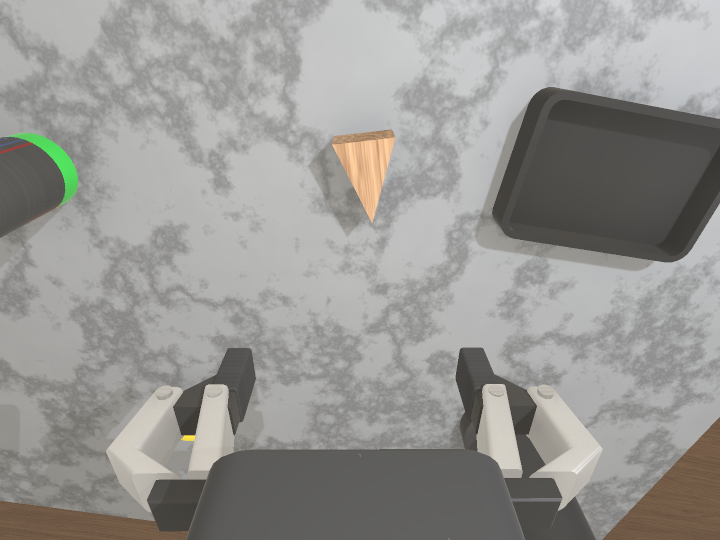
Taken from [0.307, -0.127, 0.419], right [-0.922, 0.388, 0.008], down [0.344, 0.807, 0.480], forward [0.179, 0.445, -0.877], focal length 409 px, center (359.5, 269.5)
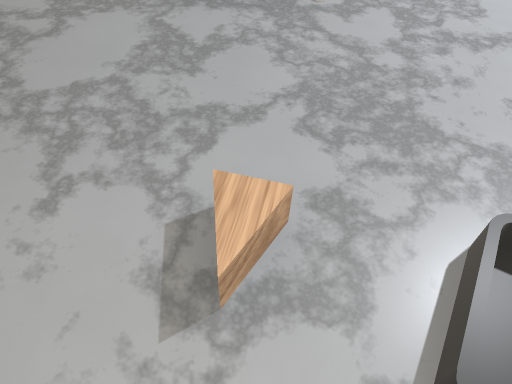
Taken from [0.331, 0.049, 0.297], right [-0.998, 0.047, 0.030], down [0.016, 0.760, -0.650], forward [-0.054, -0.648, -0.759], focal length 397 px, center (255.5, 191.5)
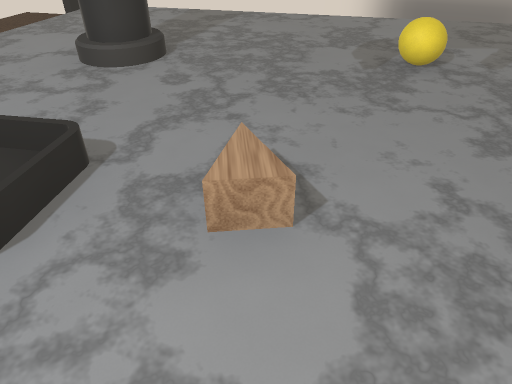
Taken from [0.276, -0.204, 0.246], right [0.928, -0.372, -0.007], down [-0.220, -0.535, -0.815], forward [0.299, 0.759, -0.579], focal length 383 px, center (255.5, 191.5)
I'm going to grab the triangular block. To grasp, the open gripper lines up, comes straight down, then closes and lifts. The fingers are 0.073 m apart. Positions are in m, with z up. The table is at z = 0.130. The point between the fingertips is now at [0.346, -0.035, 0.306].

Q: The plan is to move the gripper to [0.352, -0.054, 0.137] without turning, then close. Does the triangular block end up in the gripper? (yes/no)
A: yes

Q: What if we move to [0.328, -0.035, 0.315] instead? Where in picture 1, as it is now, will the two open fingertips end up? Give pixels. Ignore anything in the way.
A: [295, 365] and [515, 365]

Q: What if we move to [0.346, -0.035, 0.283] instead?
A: [267, 326] and [445, 326]

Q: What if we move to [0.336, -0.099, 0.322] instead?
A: [148, 218] and [439, 218]

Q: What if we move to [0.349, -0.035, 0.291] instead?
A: [255, 340] and [441, 340]

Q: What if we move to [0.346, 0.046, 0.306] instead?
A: [345, 492] and [508, 491]

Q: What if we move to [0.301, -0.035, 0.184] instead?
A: [363, 202] and [484, 203]

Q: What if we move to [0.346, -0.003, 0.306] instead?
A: [295, 421] and [480, 421]

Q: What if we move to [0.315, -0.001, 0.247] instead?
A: [367, 314] and [509, 314]
